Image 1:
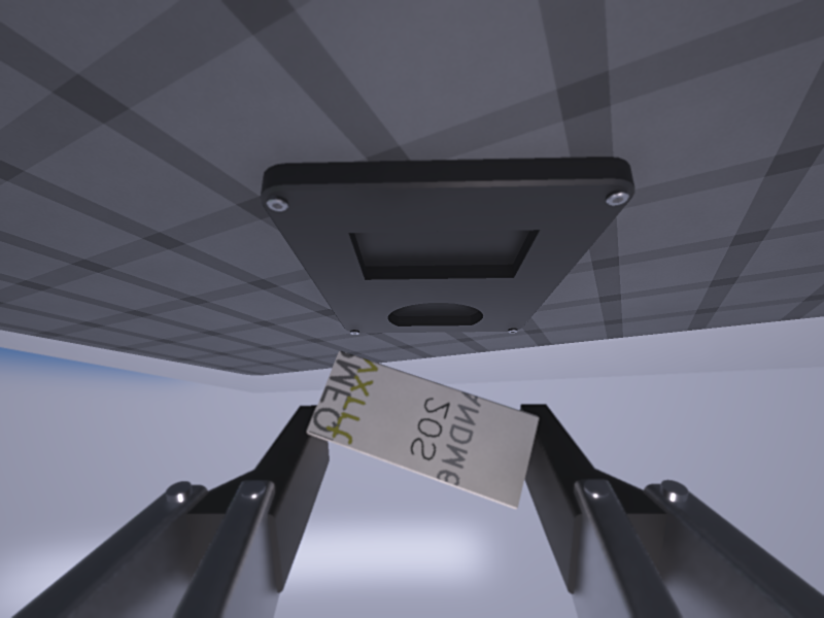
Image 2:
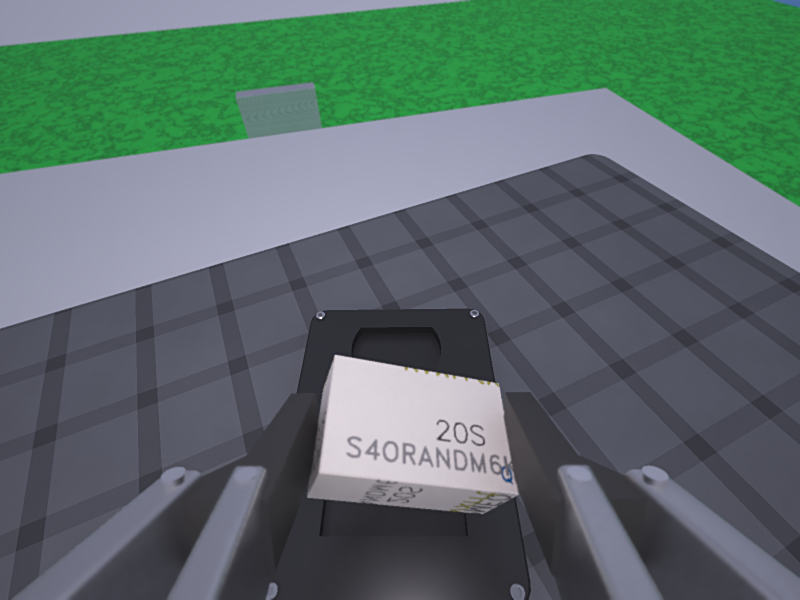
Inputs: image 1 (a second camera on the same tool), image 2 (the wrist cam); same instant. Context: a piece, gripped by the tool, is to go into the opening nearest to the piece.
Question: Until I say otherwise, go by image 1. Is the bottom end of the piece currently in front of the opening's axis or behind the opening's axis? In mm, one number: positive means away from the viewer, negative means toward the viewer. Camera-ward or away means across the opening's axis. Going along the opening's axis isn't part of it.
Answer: -2.5
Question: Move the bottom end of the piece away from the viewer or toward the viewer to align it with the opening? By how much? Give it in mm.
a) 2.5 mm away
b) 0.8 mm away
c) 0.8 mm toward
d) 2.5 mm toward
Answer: a
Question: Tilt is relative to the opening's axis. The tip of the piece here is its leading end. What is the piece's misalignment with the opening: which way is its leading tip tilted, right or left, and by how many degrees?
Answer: Right, 18.8 degrees
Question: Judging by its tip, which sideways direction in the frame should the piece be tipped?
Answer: Left
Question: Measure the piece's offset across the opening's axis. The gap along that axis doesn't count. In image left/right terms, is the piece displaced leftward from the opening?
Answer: Yes
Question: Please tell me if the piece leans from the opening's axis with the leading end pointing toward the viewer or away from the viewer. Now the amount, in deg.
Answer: away, 1.4°
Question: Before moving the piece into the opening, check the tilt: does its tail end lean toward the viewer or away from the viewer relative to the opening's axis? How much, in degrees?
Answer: toward, 1.4°
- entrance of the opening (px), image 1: (441, 258)
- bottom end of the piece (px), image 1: (434, 391)
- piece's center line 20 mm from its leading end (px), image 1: (413, 457)
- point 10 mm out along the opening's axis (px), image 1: (441, 285)
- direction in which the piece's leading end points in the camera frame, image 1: [0.32, -0.90, 0.30]
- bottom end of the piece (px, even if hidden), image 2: (399, 449)
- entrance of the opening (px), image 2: (394, 485)
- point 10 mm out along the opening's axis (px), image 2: (393, 477)
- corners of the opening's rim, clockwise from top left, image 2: (330, 442), (459, 441), (468, 536), (319, 536)
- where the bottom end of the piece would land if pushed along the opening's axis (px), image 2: (402, 491)
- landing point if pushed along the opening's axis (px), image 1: (431, 255)
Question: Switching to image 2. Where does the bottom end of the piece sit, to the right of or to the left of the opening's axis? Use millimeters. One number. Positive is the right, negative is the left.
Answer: +3.1
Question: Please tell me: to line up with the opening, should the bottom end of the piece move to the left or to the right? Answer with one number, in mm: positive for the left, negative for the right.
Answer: +3.1
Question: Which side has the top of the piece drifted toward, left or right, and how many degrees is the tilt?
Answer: Right, 18.7°
